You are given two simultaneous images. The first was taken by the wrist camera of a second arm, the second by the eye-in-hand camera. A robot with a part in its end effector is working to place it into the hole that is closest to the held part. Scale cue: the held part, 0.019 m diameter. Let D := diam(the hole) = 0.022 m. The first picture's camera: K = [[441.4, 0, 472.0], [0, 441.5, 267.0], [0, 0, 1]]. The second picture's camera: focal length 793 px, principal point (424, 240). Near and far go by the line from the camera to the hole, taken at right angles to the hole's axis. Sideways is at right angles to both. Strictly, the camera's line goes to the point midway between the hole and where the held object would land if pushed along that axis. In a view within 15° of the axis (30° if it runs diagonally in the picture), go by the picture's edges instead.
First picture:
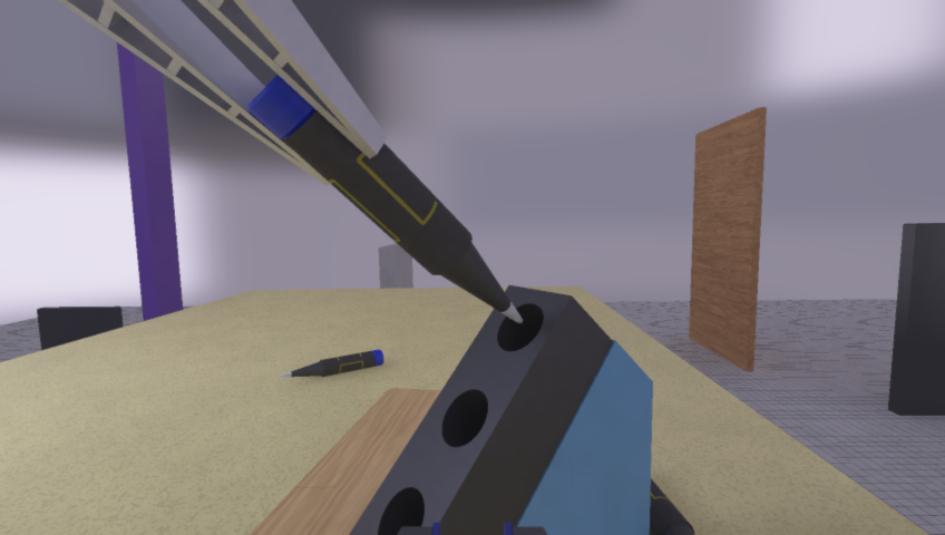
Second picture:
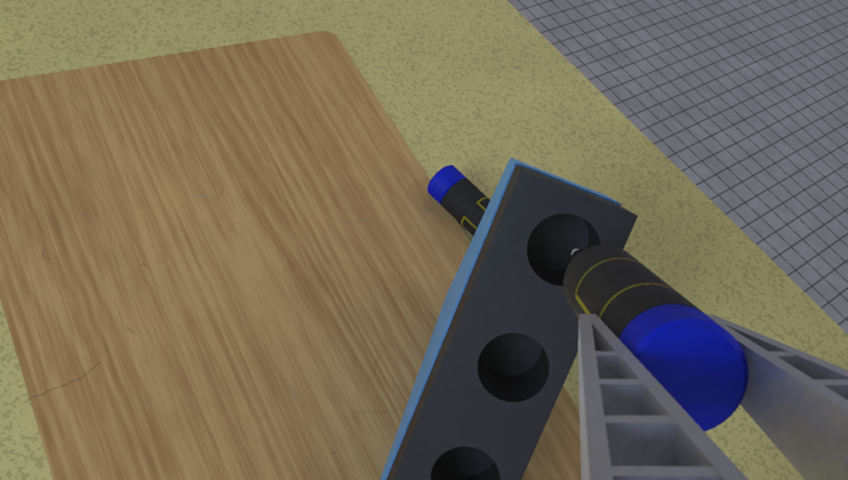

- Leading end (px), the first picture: (520, 321)
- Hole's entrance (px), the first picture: (519, 326)
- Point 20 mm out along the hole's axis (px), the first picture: (487, 297)
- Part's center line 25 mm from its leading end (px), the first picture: (481, 283)
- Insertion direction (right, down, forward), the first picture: [0.63, 0.61, 0.48]
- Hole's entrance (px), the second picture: (563, 249)
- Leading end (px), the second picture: (575, 252)
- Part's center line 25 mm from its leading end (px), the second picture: (590, 269)
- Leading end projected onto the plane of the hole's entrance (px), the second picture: (573, 250)
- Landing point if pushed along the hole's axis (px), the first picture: (525, 326)
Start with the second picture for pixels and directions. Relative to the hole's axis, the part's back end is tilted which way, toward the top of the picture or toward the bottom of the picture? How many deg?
1.0° down
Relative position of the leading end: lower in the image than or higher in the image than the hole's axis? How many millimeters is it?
0.1 mm lower
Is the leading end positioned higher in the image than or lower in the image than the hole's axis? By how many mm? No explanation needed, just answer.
0.1 mm lower
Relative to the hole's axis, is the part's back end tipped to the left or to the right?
Right
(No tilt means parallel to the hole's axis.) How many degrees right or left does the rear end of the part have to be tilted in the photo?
2.1° left.
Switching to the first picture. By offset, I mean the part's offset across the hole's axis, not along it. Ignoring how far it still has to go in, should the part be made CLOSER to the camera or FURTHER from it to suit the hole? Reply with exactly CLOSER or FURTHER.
FURTHER
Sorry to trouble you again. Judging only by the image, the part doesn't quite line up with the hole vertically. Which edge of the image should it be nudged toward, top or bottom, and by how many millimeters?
Bottom, 1.8 mm
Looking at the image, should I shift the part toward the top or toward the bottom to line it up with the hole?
Shift it toward the bottom of the image.
